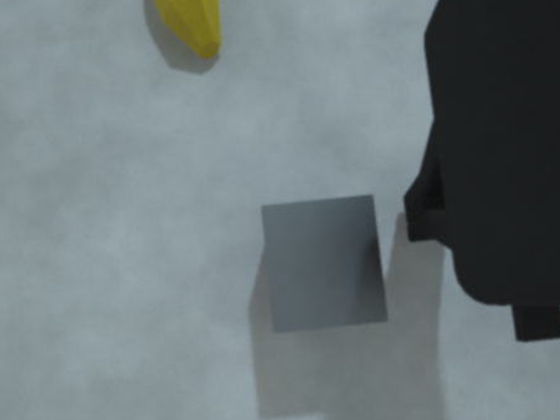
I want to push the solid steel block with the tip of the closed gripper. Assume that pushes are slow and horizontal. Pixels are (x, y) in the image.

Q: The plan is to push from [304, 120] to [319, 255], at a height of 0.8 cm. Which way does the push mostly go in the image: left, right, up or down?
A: down

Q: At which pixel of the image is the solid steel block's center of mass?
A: [321, 267]

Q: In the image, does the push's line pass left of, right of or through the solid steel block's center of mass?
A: Through it

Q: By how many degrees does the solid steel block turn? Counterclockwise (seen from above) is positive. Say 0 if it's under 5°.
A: 0
